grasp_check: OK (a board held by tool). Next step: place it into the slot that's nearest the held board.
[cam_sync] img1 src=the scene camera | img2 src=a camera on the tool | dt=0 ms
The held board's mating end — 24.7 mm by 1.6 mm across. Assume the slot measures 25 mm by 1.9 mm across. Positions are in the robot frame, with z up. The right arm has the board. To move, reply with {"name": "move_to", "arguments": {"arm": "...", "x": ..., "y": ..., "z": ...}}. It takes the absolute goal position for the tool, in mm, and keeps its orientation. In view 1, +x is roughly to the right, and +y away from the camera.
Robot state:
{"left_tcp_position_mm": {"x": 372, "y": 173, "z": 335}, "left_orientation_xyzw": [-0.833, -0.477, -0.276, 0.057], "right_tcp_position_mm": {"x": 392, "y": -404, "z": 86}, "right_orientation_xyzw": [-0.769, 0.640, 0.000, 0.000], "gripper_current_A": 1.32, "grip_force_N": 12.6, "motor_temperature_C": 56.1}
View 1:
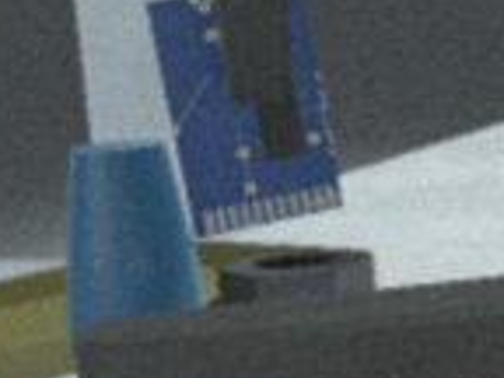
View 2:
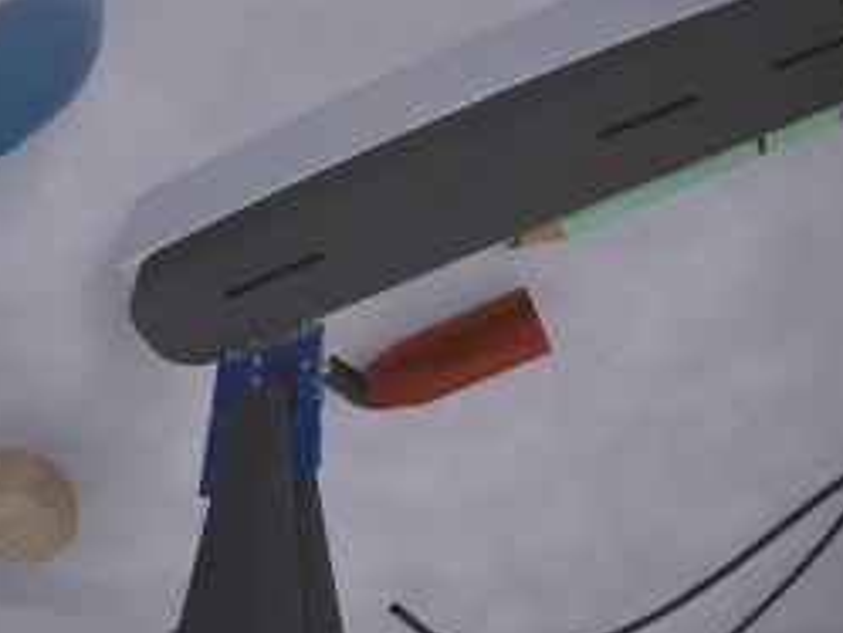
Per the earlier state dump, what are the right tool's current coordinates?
{"x": 392, "y": -404, "z": 86}
